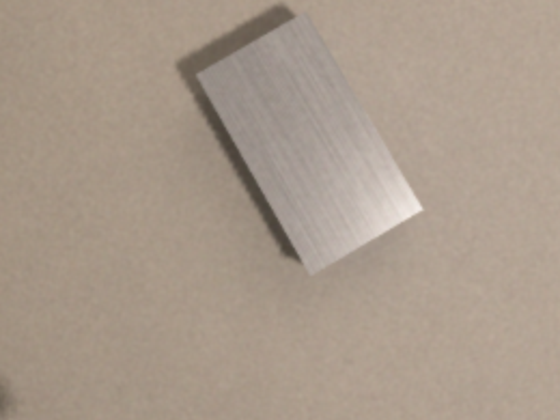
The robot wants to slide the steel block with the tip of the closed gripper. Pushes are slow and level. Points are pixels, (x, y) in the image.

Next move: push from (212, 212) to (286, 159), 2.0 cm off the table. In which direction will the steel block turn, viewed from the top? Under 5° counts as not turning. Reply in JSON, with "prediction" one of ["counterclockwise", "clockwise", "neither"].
{"prediction": "neither"}
